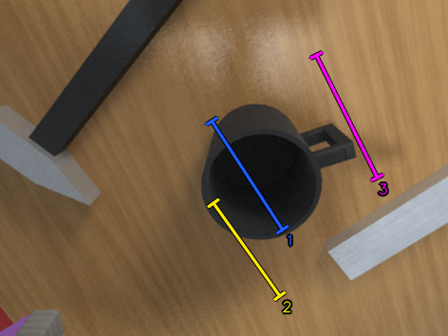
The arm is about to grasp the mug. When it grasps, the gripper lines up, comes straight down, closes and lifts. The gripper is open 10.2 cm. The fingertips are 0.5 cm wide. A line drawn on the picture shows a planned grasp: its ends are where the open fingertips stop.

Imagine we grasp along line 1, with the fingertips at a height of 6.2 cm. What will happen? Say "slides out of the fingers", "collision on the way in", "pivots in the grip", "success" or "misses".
success
